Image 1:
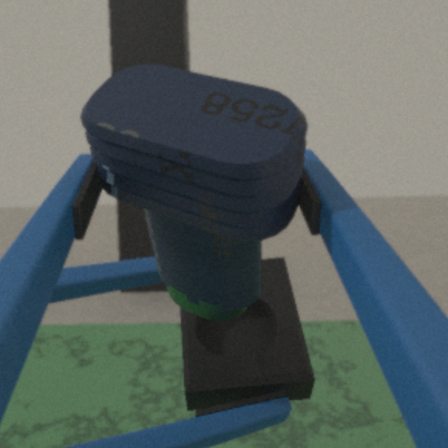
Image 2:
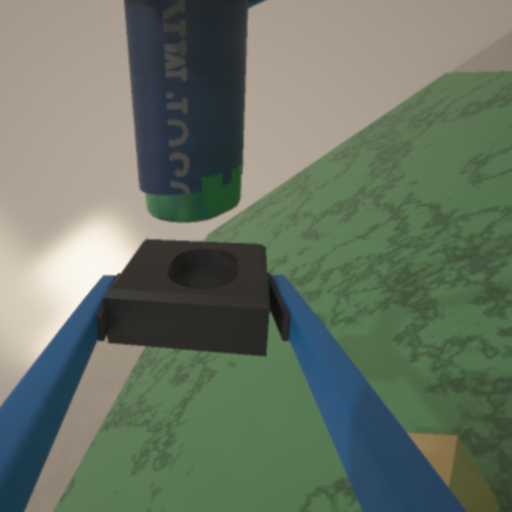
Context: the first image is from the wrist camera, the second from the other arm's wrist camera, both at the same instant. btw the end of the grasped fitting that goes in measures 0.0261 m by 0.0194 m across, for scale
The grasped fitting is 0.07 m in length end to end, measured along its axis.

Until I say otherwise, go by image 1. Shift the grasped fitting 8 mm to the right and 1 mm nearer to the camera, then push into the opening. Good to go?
Not yet. Tilt the grasped fitting's tail end 2 degrees to the right, pivoting on its tip. Twist it 30 degrees anticlockwise, as seen from its tail end. Then make that move, and push it straight in.
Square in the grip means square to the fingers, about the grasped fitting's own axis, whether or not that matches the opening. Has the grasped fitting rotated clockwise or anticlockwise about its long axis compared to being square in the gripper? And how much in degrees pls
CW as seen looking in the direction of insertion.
27 degrees clockwise
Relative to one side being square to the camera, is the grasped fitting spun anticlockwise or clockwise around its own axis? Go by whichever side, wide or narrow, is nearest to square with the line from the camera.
Clockwise
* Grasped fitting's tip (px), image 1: [209, 287]
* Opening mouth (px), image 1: [235, 324]
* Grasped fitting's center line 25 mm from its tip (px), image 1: [203, 236]
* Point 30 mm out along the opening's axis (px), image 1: [236, 271]
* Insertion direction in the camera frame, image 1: [0.05, 0.77, 0.63]
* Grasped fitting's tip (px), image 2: [194, 205]
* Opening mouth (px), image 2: [204, 266]
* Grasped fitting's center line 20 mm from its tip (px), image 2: [193, 123]
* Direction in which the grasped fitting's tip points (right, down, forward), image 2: [0.02, 0.91, 0.41]
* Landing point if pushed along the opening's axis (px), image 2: [195, 278]
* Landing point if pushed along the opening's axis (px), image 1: [211, 322]
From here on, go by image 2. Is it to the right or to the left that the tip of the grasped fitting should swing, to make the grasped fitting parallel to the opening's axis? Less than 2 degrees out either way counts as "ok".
ok
